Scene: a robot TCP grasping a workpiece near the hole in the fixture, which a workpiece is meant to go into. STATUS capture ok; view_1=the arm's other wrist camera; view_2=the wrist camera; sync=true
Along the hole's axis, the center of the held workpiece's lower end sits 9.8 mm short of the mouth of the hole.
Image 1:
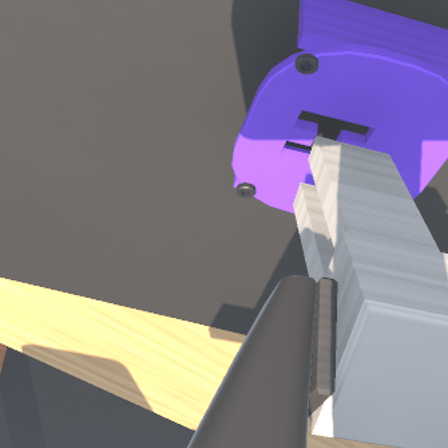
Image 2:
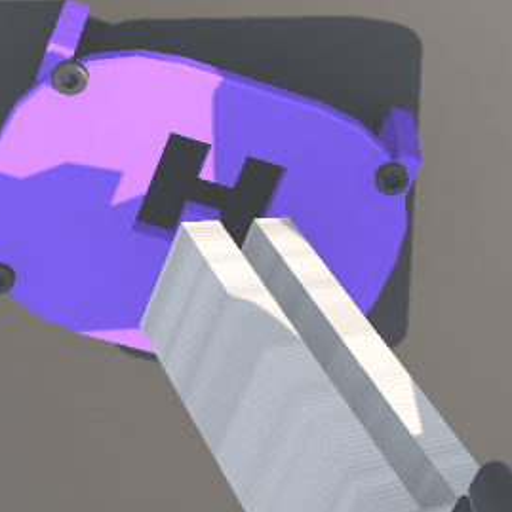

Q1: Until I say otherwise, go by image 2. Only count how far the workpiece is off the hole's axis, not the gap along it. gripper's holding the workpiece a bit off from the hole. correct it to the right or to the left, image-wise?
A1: to the left

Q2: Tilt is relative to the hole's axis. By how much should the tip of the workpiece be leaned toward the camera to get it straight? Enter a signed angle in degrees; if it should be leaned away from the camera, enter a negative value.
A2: -7°

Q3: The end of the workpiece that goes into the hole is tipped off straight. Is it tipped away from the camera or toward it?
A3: toward

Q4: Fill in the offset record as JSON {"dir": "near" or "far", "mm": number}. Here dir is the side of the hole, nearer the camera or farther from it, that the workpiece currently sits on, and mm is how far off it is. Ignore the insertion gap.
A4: {"dir": "far", "mm": 2.8}

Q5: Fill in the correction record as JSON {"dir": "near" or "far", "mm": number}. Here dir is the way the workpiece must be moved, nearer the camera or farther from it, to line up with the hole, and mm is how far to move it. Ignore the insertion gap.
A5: {"dir": "near", "mm": 2.8}

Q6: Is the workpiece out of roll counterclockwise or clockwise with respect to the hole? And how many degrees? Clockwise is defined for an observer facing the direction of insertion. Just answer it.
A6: 0 degrees

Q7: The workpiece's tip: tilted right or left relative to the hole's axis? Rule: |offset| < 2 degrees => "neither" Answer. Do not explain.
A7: left

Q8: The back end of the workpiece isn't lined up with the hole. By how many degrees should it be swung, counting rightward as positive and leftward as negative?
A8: -29°
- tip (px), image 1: (340, 179)
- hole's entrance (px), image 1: (325, 142)
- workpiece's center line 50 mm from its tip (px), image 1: (398, 340)
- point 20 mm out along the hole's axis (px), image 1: (323, 230)
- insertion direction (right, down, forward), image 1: [0.01, -0.81, 0.59]
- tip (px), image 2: (215, 270)
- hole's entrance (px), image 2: (208, 199)
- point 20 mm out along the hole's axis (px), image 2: (198, 307)
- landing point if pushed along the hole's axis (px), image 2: (219, 220)
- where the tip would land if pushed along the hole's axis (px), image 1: (341, 138)
